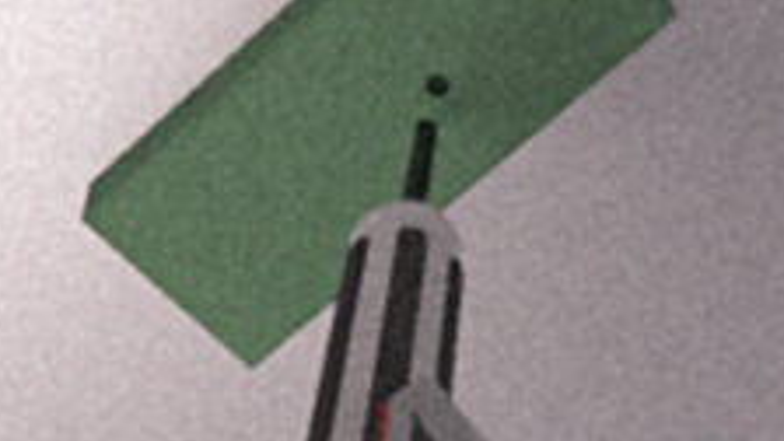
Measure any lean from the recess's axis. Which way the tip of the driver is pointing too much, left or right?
It points too much to the right.
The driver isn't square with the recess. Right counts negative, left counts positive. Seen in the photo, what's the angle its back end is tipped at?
8°
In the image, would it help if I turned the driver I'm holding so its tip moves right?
No
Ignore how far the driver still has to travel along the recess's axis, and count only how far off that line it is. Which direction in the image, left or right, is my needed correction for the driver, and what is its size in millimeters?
Right, 2 mm
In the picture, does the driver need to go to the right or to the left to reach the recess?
It needs to go to the right.
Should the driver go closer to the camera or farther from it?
Closer
